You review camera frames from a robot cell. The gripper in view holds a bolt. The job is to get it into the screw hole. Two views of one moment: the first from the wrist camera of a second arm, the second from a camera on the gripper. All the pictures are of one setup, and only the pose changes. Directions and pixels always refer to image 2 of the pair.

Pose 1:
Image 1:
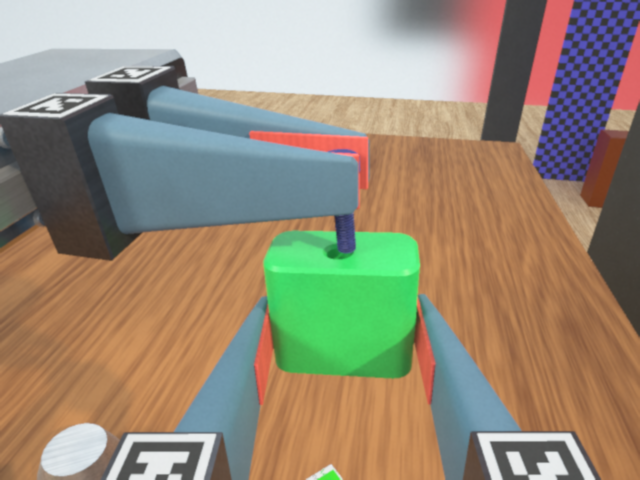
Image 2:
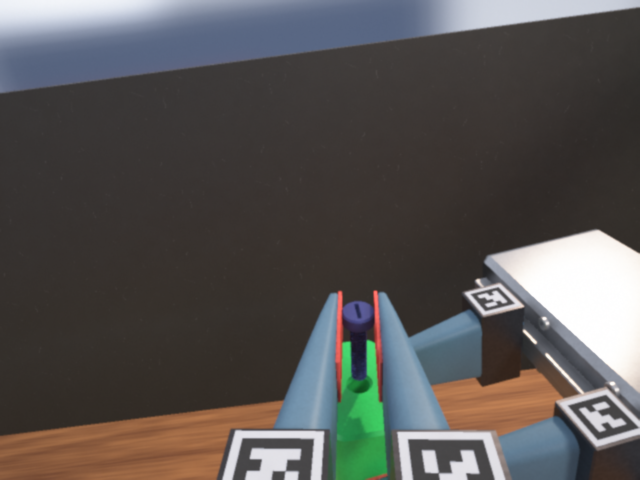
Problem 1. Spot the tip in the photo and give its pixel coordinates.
(359, 375)
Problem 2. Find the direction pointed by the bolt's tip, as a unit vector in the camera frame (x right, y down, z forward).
[0.05, 0.85, 0.52]

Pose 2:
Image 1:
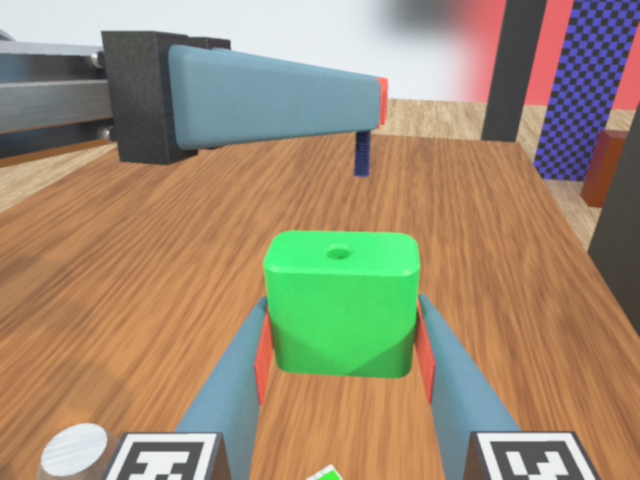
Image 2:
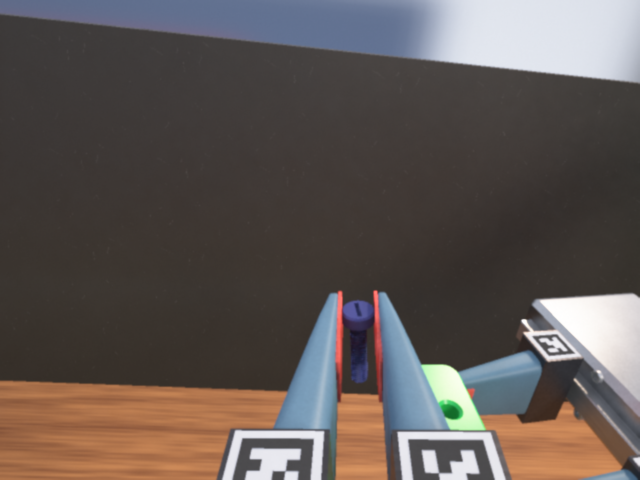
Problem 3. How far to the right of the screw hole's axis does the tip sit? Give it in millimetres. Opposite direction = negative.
-29
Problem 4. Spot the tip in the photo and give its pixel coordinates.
(359, 377)
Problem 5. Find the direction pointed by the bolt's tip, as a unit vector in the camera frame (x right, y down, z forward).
[0.05, 0.88, 0.47]

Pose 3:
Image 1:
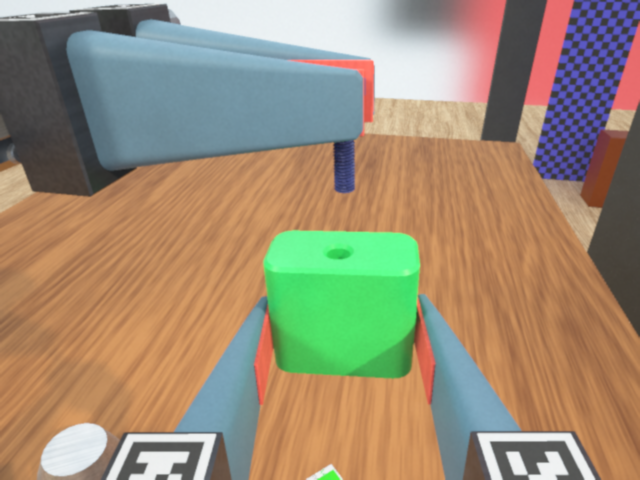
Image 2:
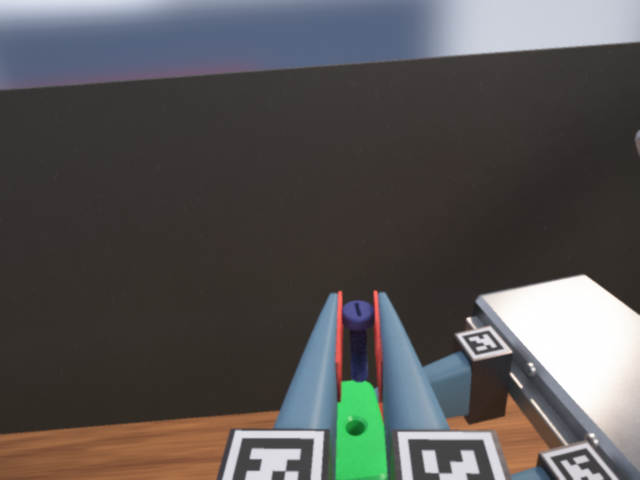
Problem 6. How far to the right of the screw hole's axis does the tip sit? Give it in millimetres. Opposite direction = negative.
2
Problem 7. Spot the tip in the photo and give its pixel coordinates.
(359, 377)
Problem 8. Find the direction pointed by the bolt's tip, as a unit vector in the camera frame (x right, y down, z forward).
[0.05, 0.88, 0.47]
